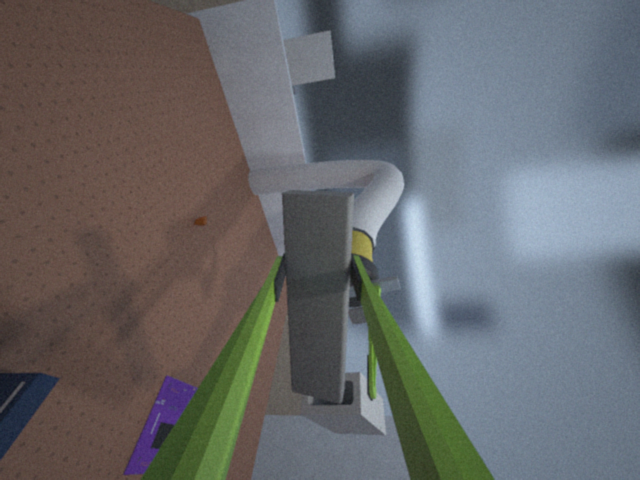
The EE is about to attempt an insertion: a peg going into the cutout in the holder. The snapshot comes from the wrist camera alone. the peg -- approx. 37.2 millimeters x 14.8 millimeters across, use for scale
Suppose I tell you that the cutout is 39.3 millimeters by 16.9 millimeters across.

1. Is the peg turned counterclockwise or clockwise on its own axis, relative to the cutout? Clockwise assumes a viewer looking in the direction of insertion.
clockwise
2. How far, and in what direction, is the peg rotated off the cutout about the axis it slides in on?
5 degrees clockwise
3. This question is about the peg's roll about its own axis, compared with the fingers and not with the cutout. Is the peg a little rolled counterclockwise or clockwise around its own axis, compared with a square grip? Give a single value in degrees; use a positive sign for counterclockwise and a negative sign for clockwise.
-15
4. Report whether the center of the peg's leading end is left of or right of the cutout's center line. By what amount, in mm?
right, 1.0 mm
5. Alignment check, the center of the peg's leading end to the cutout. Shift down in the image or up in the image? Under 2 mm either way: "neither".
up
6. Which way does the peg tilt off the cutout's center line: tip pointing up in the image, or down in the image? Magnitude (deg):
down, 22°
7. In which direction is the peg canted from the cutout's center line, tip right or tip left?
left
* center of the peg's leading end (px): (318, 388)
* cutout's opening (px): (330, 392)
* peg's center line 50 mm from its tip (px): (318, 332)
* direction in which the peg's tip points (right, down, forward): [-0.01, 0.95, 0.32]
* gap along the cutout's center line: 27.0 mm
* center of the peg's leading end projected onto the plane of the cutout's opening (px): (331, 398)
